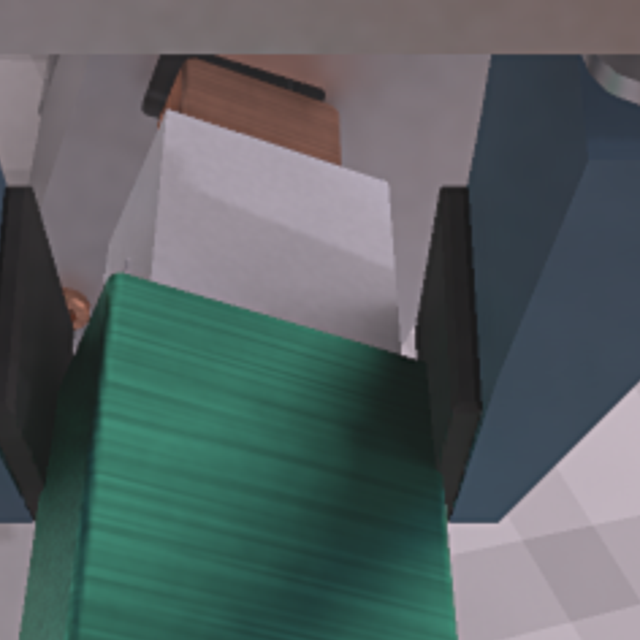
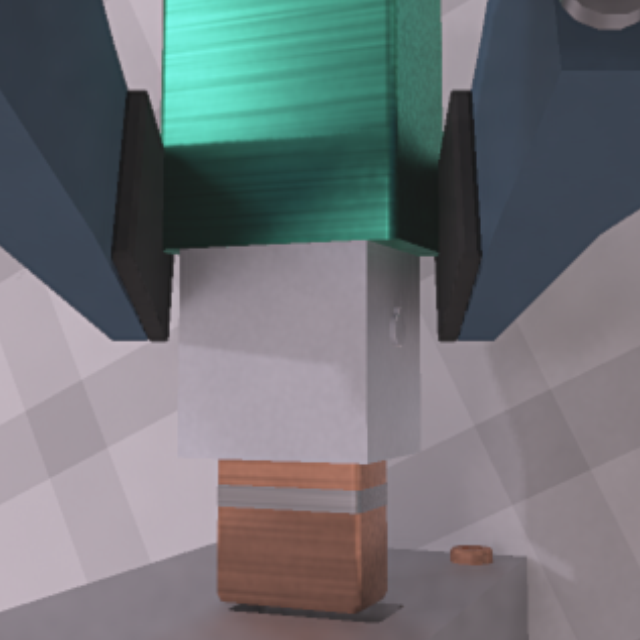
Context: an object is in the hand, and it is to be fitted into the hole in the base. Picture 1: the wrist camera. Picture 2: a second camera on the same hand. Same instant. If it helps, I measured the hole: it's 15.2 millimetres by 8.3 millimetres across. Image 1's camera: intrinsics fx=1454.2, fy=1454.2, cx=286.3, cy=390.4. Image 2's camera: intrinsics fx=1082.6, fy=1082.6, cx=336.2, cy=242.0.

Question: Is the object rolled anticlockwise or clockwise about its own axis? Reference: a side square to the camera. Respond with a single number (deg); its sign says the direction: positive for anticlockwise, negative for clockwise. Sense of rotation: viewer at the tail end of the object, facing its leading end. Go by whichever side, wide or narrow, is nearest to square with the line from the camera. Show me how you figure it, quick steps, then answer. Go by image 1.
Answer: Across its leading end, its midline runs from (174, 89) to (320, 138)
Square to the camera, that would run from (170, 111) to (326, 117)
So it's rolled about 20° clockwise
Final answer: -20
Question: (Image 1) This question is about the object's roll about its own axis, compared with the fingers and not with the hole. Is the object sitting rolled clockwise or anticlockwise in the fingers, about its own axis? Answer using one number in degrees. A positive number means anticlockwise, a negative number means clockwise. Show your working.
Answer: Across its leading end, its midline runs from (174, 89) to (320, 138)
Square in the fingers, that would run from (170, 114) to (327, 114)
So it's rolled about 22° clockwise
Final answer: -22
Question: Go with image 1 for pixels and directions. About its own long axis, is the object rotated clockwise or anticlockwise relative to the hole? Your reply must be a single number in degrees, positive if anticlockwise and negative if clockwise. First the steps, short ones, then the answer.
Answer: Across its leading end, its midline runs from (174, 89) to (320, 138)
Matched to the hole, that would run from (173, 91) to (321, 136)
So it's rolled about 2° clockwise
Final answer: -2
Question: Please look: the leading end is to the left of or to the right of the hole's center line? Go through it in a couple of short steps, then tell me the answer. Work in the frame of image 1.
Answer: Leading end at (248, 114), hole at (232, 101)
Gap along the axis ≈ 0.5 mm
Pushed straight in, it lands at (248, 110)
Its miss has a component of 16.3 px to the right
Scale that way ≈ 11.09 px/mm
Offset = 16.3 / 11.09 = 1.5 mm
Final answer: right
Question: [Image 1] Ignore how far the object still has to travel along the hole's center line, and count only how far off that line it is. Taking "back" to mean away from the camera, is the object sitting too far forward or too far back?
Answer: too far back
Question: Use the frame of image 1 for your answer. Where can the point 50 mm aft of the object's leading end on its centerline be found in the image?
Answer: (235, 568)
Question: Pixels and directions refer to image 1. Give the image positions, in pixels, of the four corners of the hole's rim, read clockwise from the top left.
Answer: (165, 39), (328, 90), (295, 159), (138, 112)
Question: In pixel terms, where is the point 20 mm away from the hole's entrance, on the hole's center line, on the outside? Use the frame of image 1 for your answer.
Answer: (226, 251)
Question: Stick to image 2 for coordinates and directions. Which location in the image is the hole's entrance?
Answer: (316, 607)
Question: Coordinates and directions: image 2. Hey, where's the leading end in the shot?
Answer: (302, 599)
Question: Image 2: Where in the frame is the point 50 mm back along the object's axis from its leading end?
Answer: (304, 91)
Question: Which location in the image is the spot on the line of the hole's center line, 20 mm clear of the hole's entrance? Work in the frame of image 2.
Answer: (317, 395)
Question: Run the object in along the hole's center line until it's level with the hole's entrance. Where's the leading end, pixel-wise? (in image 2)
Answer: (302, 605)
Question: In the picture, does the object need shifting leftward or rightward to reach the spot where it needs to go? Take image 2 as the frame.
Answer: It needs shifting rightward.
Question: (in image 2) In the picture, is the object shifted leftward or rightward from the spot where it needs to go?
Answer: It's shifted leftward.
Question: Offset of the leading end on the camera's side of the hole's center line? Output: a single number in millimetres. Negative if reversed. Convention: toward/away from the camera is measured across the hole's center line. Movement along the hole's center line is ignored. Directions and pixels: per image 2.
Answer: -1.0
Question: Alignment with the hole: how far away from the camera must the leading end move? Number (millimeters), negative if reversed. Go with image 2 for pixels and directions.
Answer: -1.0
